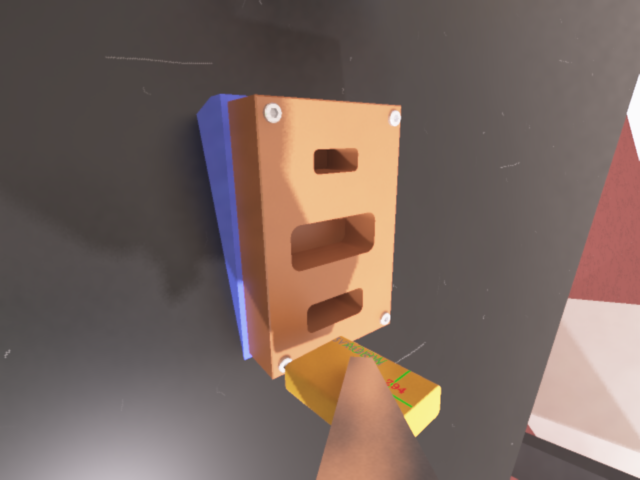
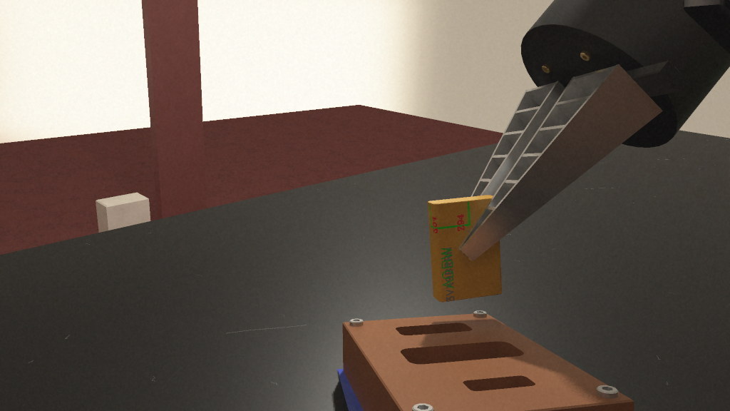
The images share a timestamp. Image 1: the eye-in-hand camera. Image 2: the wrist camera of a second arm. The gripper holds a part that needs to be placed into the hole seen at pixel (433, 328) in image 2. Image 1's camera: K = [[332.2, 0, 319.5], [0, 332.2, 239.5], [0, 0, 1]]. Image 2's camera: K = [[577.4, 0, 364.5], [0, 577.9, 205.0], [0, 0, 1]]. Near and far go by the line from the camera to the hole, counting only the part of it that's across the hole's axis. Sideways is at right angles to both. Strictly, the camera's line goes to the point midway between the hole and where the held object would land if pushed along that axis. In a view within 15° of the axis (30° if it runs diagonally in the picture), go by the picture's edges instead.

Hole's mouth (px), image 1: [336, 309]
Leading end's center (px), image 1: [316, 361]
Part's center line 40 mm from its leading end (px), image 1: [399, 414]
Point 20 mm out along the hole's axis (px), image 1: [368, 328]
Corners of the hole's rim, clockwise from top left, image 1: [306, 306], [363, 286], [362, 311], [307, 335]
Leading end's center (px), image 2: [467, 294]
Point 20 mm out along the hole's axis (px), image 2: [433, 284]
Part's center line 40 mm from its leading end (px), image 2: [463, 210]
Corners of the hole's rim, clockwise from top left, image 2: [393, 327], [463, 322], [474, 330], [402, 335]
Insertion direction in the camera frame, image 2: [0.01, 1.00, 0.07]
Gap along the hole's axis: 12 mm
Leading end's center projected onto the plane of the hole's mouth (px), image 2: [467, 319]
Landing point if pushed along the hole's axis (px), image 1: [300, 347]

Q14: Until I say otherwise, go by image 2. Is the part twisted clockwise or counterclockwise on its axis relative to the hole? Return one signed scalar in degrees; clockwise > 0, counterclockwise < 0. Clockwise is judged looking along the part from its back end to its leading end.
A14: 1

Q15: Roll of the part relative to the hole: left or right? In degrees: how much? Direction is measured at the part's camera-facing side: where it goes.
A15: Left, 1 deg

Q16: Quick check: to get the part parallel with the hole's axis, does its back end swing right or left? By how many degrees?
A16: Right, 3 deg

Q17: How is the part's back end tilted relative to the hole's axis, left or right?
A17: Left

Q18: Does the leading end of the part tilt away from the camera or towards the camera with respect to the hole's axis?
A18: Away

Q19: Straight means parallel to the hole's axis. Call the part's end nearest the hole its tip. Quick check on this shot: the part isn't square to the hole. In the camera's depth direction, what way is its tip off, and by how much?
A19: Away from the camera, 5°

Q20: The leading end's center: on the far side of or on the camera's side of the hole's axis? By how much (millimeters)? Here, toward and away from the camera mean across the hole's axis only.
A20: Far side, 18 mm

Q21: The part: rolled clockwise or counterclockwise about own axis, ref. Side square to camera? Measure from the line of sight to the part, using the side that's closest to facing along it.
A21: Counterclockwise
